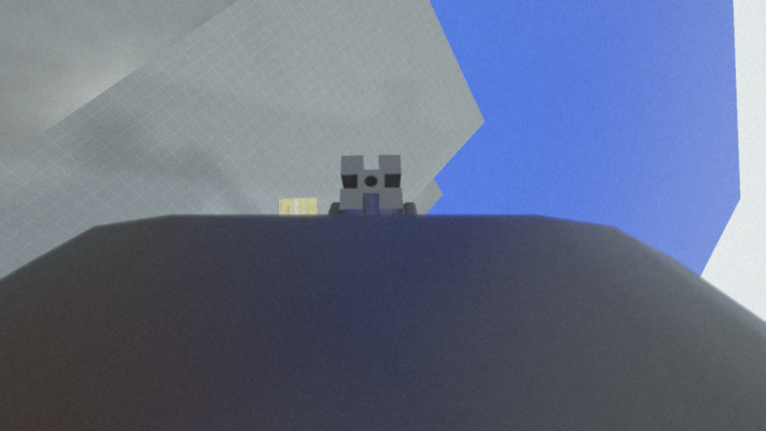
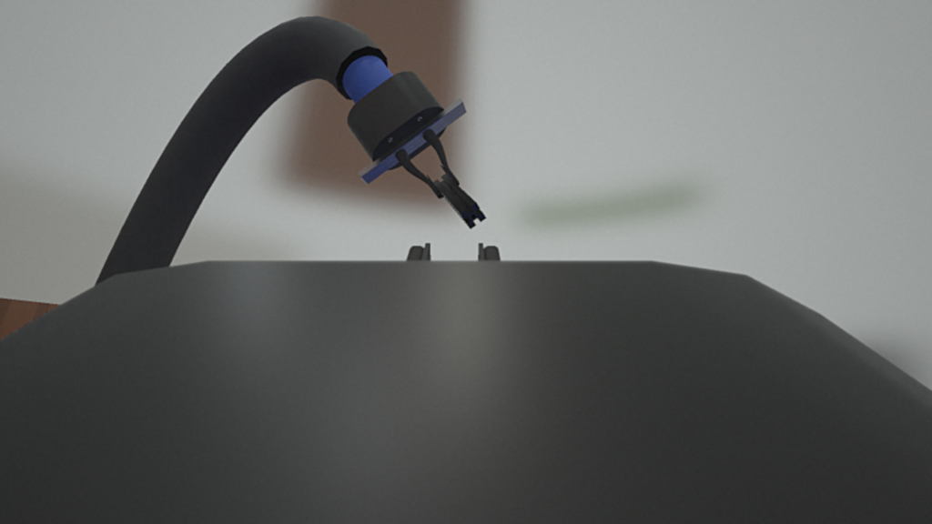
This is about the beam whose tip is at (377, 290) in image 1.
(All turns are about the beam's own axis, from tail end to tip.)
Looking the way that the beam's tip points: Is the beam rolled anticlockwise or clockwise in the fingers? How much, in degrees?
anticlockwise, 1°
